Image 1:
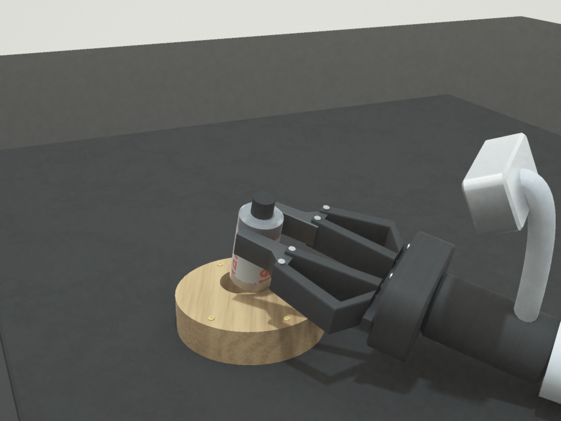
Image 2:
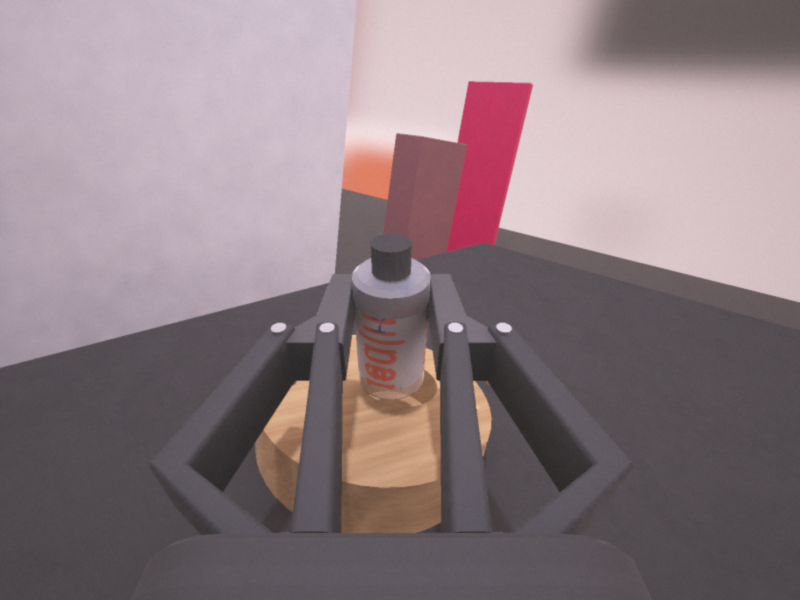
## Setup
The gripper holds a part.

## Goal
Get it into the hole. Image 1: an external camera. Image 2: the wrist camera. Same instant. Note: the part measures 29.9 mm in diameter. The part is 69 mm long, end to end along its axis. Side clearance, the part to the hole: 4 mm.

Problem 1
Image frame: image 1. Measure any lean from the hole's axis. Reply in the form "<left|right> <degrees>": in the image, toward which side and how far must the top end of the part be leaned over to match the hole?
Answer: left 7.6
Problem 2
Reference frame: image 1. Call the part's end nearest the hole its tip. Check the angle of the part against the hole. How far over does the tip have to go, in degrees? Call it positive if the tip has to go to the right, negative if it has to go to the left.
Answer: +7.6°
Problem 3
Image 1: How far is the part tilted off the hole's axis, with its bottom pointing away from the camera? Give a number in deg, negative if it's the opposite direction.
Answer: 12.8
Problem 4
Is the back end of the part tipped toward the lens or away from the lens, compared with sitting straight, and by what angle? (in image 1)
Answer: Toward the lens, 12.8°
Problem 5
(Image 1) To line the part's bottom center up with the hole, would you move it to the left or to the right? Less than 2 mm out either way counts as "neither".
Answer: Left
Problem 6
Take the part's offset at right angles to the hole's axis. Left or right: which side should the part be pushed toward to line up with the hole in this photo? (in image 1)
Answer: left
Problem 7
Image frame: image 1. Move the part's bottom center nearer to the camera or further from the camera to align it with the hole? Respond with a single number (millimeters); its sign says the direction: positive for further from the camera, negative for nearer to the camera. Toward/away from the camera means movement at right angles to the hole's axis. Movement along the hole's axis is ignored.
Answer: 6.4
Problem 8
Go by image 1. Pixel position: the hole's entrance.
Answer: (246, 281)
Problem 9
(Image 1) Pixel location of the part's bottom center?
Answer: (250, 278)
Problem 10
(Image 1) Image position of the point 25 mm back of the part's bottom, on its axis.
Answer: (255, 251)
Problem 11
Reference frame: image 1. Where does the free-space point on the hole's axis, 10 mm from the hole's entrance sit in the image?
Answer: (246, 268)
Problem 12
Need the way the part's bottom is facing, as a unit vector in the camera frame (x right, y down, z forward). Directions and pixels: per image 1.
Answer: [-0.15, 0.80, 0.58]
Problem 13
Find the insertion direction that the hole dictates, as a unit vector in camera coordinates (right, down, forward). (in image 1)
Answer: [-0.01, 0.92, 0.40]
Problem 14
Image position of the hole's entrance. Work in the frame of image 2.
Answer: (398, 381)
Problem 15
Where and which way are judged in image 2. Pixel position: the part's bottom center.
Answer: (391, 377)
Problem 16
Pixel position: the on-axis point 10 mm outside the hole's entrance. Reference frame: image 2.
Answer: (401, 363)
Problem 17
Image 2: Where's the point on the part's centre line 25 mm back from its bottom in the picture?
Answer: (391, 336)
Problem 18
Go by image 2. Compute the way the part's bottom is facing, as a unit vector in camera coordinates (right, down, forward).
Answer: [0.00, 0.82, 0.57]
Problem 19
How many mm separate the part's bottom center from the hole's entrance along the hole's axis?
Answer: 5.4 mm
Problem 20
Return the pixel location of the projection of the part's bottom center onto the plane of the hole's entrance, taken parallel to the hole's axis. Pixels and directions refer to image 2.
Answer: (389, 387)
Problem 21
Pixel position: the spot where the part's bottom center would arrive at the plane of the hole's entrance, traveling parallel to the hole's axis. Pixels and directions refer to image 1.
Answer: (250, 285)
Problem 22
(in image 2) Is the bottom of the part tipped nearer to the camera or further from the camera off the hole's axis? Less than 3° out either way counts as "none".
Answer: Further
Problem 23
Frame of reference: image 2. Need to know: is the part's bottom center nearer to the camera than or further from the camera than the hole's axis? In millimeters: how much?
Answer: 6.1 mm nearer
